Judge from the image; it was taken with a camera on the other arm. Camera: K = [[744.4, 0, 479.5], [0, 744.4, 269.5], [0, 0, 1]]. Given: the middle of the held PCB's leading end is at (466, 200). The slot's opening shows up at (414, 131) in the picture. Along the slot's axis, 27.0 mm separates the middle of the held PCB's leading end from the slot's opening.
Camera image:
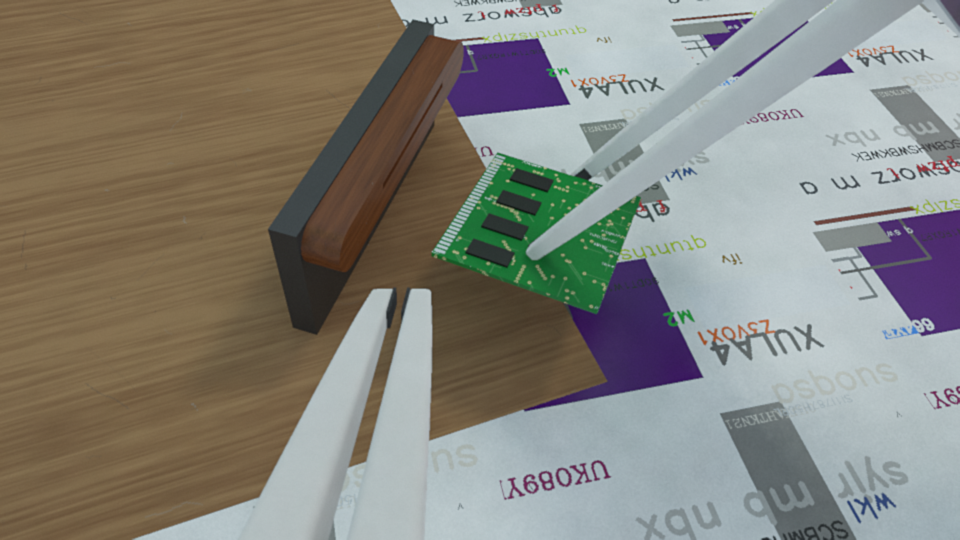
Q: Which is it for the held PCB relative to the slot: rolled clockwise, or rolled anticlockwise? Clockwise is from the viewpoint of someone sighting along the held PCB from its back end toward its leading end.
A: Clockwise
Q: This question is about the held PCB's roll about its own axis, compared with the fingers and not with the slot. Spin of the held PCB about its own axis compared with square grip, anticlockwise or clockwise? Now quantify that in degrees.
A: Anticlockwise, 13°
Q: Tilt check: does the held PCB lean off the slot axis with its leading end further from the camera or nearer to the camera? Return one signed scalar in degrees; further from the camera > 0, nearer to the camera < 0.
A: 3
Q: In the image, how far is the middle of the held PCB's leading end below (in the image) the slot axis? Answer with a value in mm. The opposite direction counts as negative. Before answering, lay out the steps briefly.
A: Leading end at (466, 200), slot at (414, 131)
Gap along the axis ≈ 27.0 mm
Pushed straight in, it lands at (394, 181)
Its miss has a component of 53.1 px toward the bottom of the picture
Scale that way ≈ 2.79 px/mm
Offset = 53.1 / 2.79 = 19.0 mm
Final answer: 19.0
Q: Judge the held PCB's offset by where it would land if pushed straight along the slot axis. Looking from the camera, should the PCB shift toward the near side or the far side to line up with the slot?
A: Far side
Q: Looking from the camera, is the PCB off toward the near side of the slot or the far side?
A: Near side
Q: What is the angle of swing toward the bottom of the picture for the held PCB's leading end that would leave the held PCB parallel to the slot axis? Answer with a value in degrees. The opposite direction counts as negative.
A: 3
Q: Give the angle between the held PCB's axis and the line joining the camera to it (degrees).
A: 76°
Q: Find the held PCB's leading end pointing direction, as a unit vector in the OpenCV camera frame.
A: [-0.93, -0.32, 0.20]
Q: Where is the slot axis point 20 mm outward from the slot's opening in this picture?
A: (466, 144)
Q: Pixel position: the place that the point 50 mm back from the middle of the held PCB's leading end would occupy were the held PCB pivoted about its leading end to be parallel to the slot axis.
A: (606, 236)
